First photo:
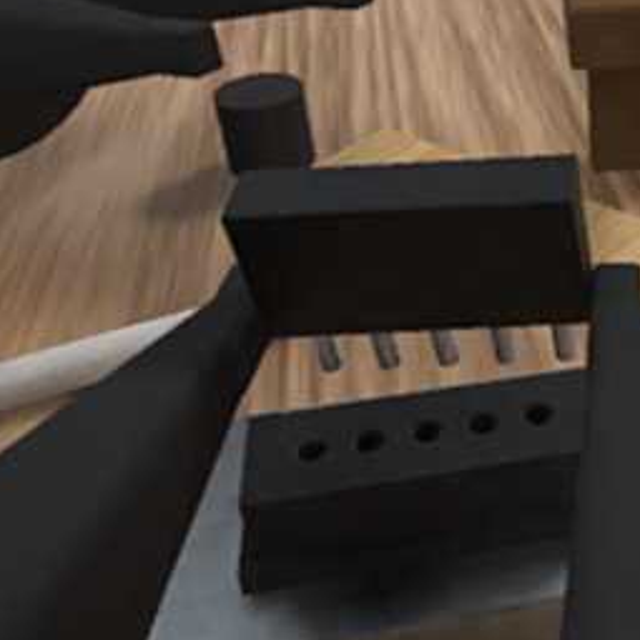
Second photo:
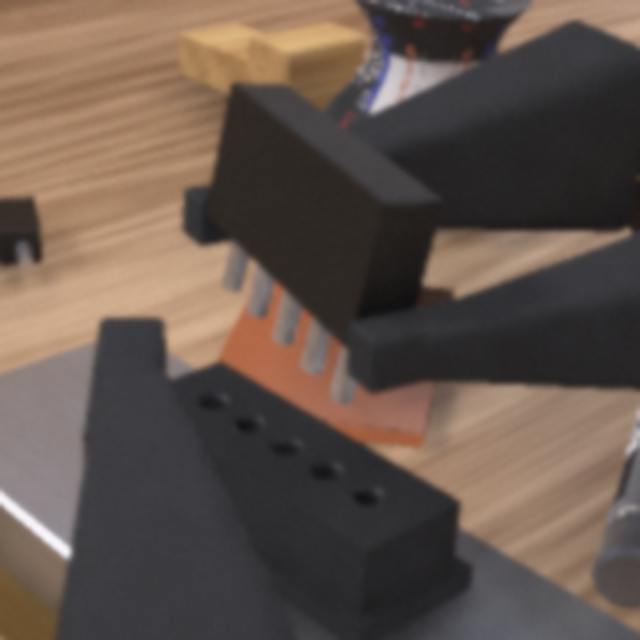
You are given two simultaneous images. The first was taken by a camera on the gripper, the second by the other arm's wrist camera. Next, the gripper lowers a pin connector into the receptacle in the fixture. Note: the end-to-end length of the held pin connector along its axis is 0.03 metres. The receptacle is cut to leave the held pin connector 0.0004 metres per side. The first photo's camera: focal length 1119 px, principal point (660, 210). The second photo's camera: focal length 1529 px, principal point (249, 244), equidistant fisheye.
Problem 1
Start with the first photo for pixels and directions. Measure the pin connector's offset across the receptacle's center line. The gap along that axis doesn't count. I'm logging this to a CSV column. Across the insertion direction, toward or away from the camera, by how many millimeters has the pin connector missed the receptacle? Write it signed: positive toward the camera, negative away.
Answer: 2.6
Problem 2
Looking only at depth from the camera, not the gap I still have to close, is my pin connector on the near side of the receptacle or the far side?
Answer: It's on the near side.
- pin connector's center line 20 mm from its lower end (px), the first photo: (418, 249)
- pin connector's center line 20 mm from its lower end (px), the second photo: (314, 209)
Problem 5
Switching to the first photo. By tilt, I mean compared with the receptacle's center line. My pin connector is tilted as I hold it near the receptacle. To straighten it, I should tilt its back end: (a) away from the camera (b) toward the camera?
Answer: a
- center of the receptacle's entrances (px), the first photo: (426, 430)
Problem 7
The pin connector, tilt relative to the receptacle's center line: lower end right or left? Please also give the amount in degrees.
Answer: 6° right
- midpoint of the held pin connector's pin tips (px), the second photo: (283, 340)
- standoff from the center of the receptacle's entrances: 14.3 mm
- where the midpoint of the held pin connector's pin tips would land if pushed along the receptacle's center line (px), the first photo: (458, 437)
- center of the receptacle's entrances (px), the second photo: (286, 446)
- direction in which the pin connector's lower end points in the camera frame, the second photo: [-0.19, 0.90, 0.39]
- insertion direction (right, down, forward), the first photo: [0.00, 0.85, 0.52]
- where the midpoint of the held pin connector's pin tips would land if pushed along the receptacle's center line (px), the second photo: (279, 428)
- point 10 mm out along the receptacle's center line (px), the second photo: (289, 384)
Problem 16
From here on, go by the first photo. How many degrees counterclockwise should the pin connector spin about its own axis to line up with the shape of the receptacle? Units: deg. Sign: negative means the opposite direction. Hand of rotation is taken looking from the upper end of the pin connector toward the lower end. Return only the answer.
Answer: 13
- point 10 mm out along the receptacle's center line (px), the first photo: (418, 376)
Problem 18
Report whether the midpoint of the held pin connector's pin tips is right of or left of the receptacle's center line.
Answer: right
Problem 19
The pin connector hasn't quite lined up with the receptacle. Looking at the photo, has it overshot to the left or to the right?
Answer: It has overshot to the right.
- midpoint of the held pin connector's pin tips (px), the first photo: (448, 359)
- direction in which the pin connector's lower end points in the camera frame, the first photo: [0.06, 0.77, 0.64]
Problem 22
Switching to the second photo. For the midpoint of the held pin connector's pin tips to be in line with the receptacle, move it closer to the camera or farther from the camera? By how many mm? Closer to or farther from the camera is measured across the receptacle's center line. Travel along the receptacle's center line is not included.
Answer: 4.9 mm closer
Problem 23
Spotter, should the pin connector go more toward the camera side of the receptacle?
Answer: Yes
